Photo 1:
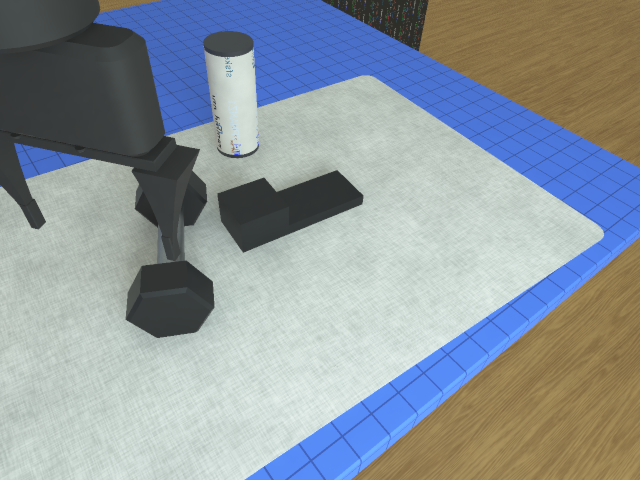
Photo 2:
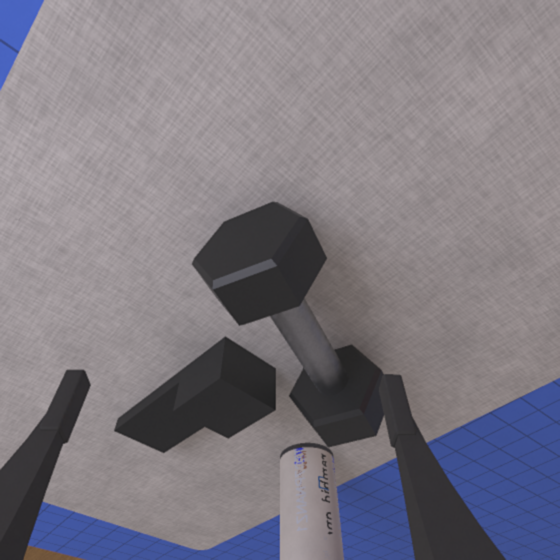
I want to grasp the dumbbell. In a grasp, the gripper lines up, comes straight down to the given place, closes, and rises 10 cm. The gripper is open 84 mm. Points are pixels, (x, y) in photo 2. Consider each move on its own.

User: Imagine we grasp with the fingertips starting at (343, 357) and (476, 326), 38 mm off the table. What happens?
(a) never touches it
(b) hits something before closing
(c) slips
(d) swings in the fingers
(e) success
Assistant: a

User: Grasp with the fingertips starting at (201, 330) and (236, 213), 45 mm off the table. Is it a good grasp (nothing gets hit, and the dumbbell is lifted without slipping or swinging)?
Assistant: No
